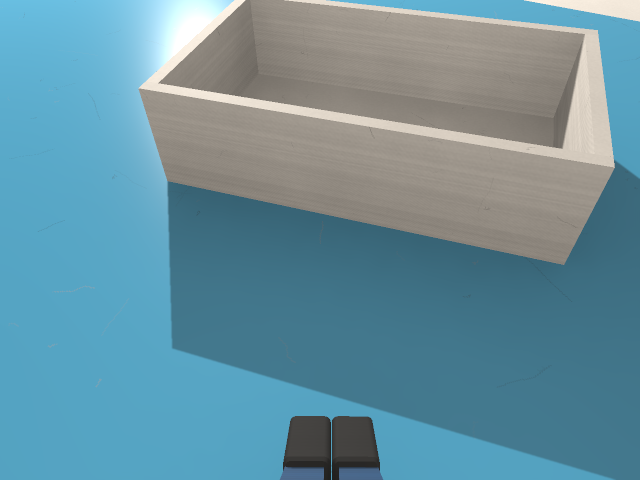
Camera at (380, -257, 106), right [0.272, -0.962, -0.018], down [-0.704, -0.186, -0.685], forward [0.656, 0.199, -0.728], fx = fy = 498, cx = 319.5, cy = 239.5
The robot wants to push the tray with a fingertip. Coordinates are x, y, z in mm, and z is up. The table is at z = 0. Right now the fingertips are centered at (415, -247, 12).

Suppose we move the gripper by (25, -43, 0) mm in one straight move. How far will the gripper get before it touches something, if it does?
All the way

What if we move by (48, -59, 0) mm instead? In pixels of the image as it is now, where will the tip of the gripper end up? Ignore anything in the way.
(638, 307)

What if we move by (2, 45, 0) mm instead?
(123, 377)
